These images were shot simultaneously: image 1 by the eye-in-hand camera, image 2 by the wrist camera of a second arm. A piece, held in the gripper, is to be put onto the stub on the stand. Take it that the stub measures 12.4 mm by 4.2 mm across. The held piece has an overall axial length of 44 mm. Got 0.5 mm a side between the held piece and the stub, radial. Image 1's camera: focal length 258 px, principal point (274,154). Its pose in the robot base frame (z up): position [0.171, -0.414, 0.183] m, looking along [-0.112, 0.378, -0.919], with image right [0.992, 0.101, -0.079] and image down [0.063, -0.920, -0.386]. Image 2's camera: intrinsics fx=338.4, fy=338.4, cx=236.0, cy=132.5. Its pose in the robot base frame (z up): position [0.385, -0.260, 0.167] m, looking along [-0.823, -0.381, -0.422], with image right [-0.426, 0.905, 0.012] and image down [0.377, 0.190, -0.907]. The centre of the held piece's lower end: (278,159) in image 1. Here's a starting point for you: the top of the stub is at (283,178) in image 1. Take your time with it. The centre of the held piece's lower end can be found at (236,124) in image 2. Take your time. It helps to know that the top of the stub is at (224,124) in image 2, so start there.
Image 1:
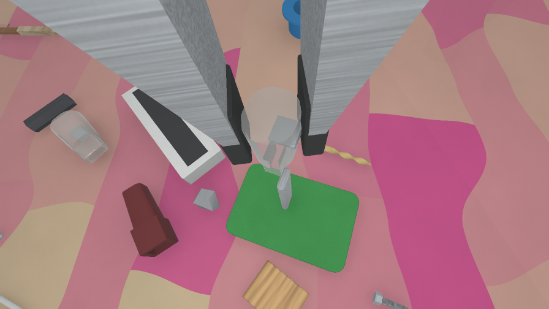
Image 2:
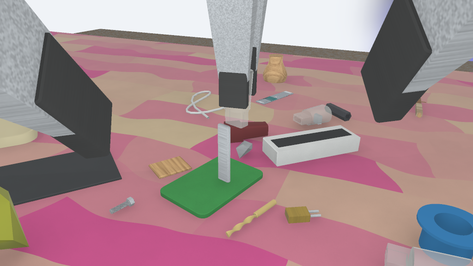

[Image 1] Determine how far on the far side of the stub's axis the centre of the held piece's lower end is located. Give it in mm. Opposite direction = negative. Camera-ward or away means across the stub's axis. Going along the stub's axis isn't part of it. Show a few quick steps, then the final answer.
Image 1: lower end at (278,159), stub at (283,178)
Image 2: lower end at (236,124), stub at (224,124)
Let g be the gap along the axis, d the offset away from image 1's camera, and s the offset to the right in image 1
s ≈ -0.9 mm
In image 1 it looks 10.0 mm out along the axis: 0.3 g + 0.95 d + 0.01 s = 10.0
In image 2 it looks 0.6 mm out along the axis: 0.92 g - 0.09 d - 0.39 s = 0.6
Solving: g = 1.3 mm, d = 10.1 mm
Answer: 10.1
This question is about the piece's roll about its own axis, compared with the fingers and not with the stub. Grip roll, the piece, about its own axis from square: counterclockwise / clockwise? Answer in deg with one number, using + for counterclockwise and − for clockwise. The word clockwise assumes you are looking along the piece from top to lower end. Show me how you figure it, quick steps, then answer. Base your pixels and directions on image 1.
Across its lower end, its midline runs from (270,156) to (286,161)
Square in the fingers, that would run from (270,160) to (287,158)
So it's rolled about 27° clockwise
Answer: -27
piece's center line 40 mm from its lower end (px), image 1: (271,120)
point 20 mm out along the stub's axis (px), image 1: (281,164)
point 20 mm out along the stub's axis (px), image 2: (223,101)
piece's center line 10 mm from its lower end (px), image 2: (236,112)
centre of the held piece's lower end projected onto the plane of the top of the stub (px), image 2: (236,125)
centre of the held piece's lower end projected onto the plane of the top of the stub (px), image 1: (278,160)
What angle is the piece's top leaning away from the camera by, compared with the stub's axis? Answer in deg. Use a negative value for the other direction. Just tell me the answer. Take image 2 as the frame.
0
